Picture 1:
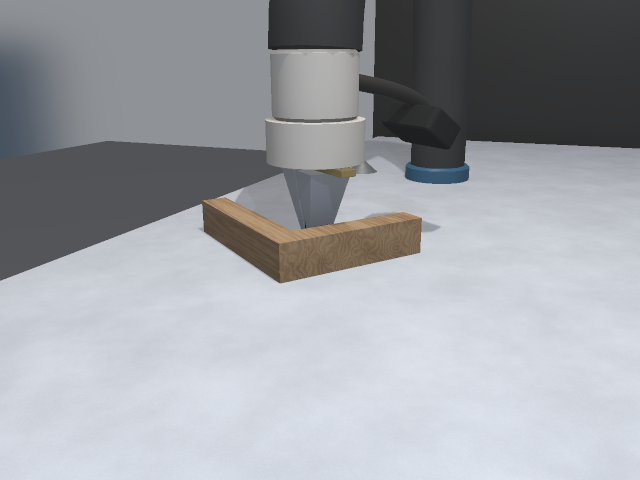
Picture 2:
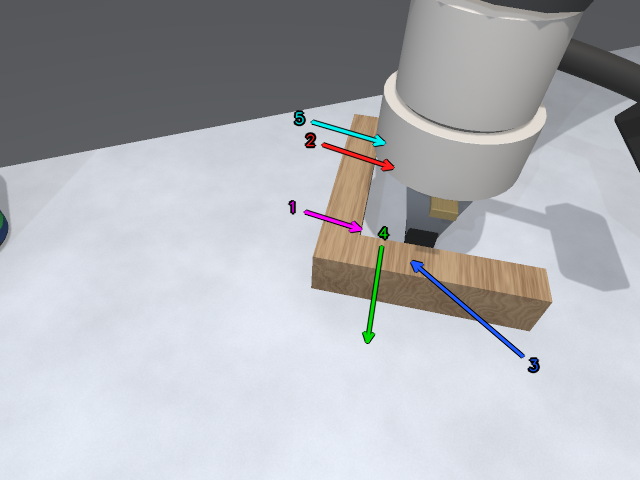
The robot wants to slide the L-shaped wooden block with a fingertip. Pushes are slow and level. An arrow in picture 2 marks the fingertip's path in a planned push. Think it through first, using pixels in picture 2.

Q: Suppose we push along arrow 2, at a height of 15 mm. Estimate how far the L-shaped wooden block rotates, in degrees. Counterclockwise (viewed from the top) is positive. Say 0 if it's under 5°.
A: Center of mass: [385, 225]
Path: [323, 144] to [391, 167]
Looking along the push, its line passes 65 mm left of the center of mass.
Pushing on the left turns it clockwise.
Answer: -25
